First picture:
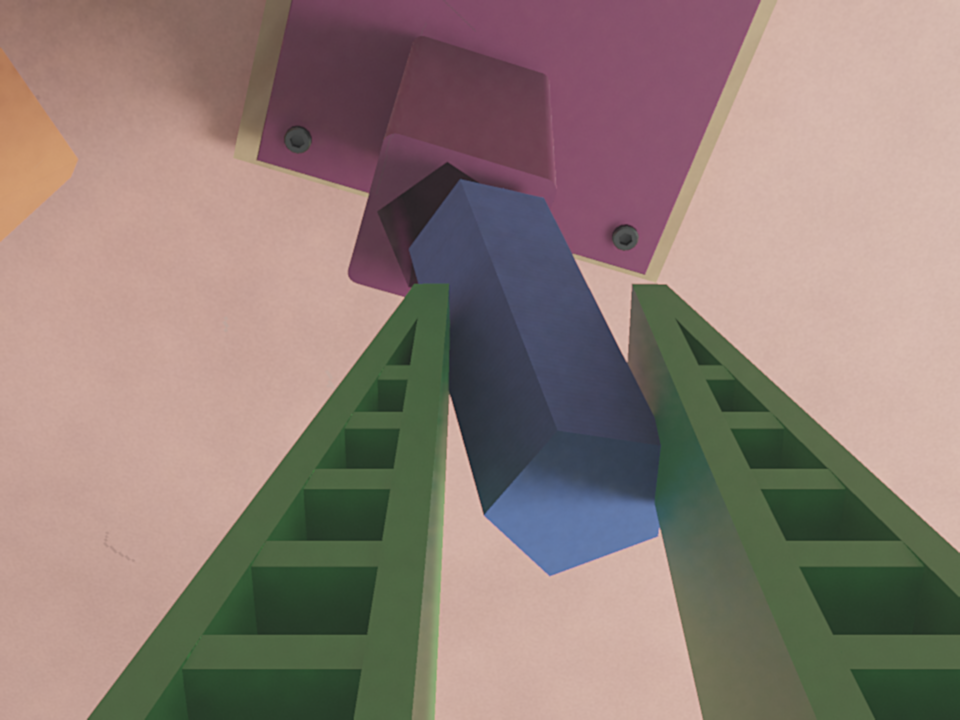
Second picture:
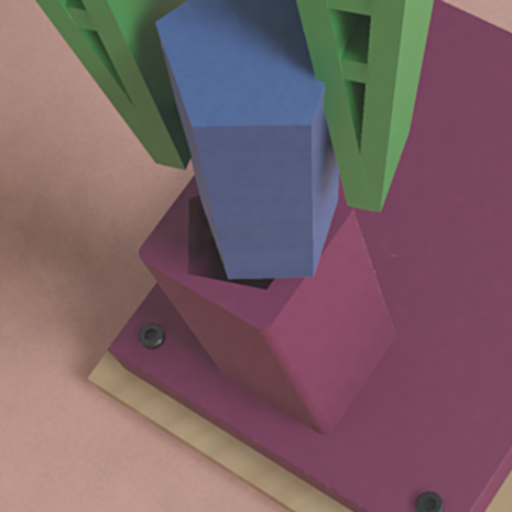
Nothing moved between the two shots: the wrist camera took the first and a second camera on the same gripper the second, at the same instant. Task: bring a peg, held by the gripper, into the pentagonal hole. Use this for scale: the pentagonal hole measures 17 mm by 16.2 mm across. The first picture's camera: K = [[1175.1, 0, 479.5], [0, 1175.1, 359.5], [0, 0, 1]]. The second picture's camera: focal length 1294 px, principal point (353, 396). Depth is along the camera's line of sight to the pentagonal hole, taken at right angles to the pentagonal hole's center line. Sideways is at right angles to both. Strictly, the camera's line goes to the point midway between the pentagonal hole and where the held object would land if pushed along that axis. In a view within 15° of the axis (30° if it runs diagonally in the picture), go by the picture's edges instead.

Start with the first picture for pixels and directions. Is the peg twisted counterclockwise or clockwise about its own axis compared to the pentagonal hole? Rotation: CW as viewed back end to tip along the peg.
Counterclockwise
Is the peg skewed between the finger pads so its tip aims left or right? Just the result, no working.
Left
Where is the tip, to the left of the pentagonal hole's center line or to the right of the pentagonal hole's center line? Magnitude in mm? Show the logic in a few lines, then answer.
Tip at (483, 242), pentagonal hole at (449, 232)
Gap along the axis ≈ 3.2 mm
Pushed straight in, it lands at (484, 230)
Its miss has a component of 34.1 px right
Scale that way ≈ 8.43 px/mm
Offset = 34.1 / 8.43 = 4.0 mm
Answer: 4.0 mm right
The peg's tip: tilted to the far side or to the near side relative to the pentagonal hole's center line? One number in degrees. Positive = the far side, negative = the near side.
-4
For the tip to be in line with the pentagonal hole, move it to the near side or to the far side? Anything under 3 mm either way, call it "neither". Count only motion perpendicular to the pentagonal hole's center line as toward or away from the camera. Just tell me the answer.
neither
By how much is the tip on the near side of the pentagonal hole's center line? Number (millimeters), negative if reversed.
0.7
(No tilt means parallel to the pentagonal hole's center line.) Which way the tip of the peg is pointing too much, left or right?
It points too much to the left.
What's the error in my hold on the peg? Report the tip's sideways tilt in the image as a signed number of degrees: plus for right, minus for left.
-13°
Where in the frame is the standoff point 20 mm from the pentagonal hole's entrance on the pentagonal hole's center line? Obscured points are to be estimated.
(439, 311)
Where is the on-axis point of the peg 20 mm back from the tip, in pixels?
(520, 337)
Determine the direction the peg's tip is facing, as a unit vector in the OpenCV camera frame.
[-0.19, -0.57, 0.80]
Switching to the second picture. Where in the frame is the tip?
(270, 222)
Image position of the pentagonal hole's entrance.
(244, 230)
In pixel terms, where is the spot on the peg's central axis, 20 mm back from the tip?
(263, 160)
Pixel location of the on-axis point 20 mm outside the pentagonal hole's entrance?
(201, 148)
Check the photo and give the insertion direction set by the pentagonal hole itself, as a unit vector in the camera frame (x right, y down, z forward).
[0.16, 0.33, 0.93]
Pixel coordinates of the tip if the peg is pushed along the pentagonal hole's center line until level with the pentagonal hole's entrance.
(275, 234)
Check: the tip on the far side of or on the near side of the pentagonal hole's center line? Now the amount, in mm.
2.5 mm to the near side
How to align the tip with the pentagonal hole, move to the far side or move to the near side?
Far side
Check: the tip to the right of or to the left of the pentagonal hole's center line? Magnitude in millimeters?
3.3 mm right
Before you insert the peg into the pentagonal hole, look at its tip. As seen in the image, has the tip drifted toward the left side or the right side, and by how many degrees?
The left side, 6 degrees
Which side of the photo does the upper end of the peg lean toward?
The right.
